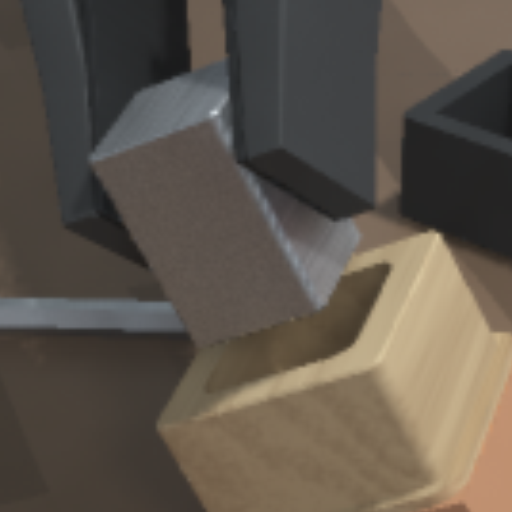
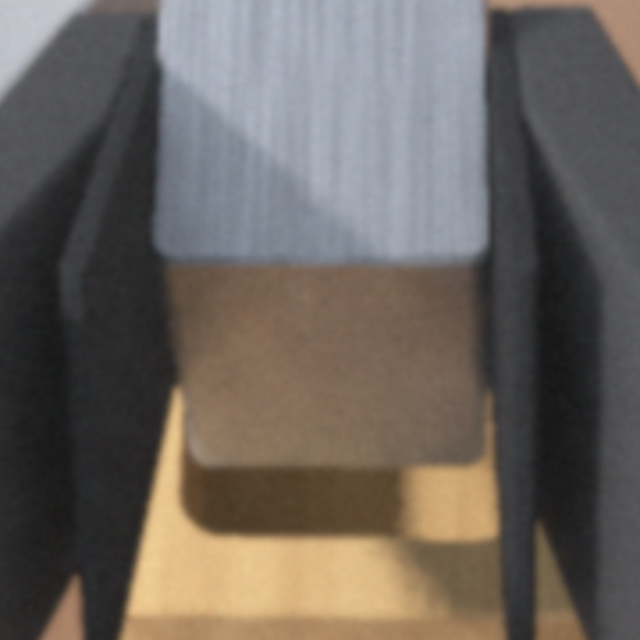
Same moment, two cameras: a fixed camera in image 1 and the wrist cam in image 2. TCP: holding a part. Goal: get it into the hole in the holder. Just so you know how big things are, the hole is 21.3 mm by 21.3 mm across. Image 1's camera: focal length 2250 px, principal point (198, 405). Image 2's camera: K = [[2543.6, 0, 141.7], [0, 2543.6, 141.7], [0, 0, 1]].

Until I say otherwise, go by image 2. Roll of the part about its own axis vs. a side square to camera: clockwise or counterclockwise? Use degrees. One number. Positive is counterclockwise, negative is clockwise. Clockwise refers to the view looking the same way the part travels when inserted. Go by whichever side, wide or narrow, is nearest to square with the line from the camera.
-5
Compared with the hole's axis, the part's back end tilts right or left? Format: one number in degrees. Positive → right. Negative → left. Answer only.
0
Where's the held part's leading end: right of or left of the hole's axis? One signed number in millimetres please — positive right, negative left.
-0.5
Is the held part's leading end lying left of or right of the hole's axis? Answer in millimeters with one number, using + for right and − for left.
-0.5
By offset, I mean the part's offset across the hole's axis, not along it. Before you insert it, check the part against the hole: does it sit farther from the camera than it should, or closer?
Farther
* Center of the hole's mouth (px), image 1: (298, 326)
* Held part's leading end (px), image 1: (280, 292)
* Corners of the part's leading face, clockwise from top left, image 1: (240, 274), (364, 233), (324, 312), (194, 352)
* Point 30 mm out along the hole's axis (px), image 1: (178, 114)
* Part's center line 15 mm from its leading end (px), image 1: (221, 186)
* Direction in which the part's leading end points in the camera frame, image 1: [0.47, 0.80, 0.38]
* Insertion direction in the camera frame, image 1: [0.47, 0.80, 0.38]
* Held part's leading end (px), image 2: (339, 335)
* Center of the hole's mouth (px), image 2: (350, 381)
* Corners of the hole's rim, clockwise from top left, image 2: (190, 234), (515, 233), (524, 540), (176, 537)
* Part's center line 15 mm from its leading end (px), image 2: (330, 218)
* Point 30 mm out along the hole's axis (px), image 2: (333, 140)
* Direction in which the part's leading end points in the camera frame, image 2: [0.10, 0.51, 0.85]
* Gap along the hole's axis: 5.2 mm
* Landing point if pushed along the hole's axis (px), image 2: (342, 372)
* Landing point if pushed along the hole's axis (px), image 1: (300, 328)
